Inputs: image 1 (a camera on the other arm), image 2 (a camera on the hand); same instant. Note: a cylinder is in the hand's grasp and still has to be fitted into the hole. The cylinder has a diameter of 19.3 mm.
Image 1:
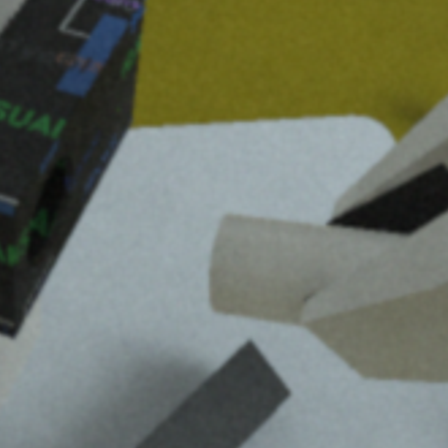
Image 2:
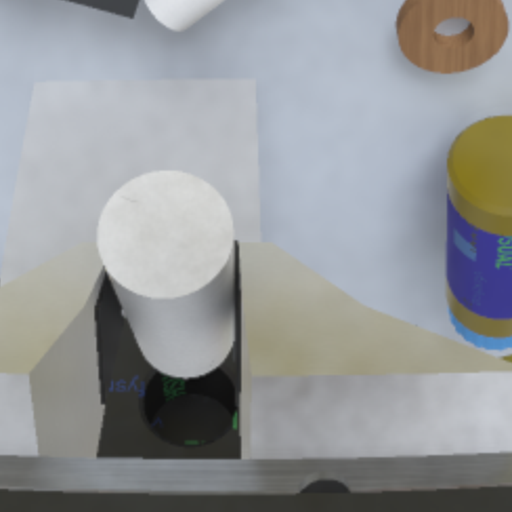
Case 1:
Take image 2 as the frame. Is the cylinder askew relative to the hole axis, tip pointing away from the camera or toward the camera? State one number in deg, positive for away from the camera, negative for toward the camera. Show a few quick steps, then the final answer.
If it were straight, the cylinder would be seen about 29° from end-on
It's seen about 16° from end-on
Its tail end leans 29 - 16 = 13° toward the camera, so its tip points away from the camera
Final answer: 13
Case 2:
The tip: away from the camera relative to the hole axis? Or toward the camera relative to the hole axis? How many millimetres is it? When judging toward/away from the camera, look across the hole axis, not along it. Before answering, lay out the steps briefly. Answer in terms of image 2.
Image 2: tip at [185, 329], hole at [189, 398]
Image 1: tip at [222, 262], hole at [50, 210]
Let g be the gap along the axis, d the offset away from image 2's camera, and s the offset to the right in image 2
s ≈ 0.3 mm
In image 2 it looks 13.5 mm out along the axis: 0.41 g + 0.91 d = 13.5
In image 1 it looks 34.5 mm out along the axis: 0.97 g + 0.2 d - 0.14 s = 34.5
Solving: g = 35.9 mm, d = -1.3 mm
Final answer: 1.3 mm toward
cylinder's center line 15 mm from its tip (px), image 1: [301, 274]
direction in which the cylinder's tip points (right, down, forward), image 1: [-0.91, -0.10, 0.41]
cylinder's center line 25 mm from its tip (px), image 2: [177, 289]
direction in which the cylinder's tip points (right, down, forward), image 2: [0.02, 0.35, 0.94]
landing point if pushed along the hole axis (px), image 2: [191, 404]
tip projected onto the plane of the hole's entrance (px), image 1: [50, 207]
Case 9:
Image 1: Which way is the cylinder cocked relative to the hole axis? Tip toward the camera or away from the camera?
away
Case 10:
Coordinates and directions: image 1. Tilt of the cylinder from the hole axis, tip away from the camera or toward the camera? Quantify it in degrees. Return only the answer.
9° away
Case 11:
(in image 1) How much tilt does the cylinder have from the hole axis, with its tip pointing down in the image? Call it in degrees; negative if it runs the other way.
10
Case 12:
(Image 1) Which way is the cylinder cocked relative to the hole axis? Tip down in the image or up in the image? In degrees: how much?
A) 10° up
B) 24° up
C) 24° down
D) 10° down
D
